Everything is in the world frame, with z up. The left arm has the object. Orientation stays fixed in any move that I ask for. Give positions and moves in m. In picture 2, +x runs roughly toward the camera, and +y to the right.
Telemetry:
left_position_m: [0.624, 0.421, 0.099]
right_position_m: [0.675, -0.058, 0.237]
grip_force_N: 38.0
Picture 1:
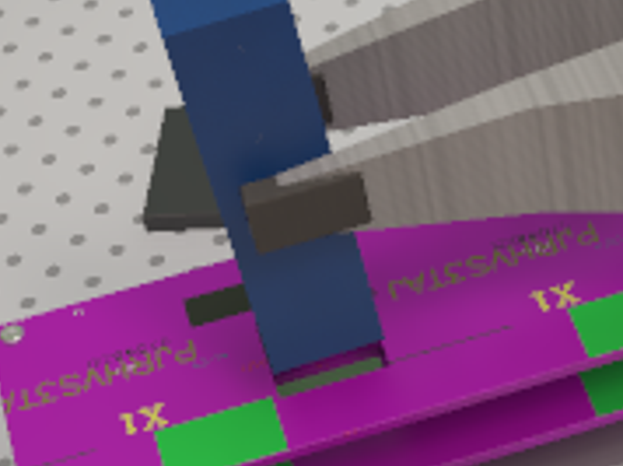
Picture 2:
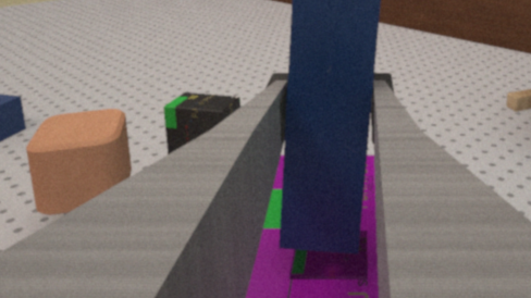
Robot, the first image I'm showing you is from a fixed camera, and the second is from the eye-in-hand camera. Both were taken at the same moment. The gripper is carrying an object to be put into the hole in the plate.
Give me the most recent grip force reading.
38.0 N

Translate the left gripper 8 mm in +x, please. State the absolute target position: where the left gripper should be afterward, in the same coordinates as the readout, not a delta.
[0.632, 0.421, 0.099]
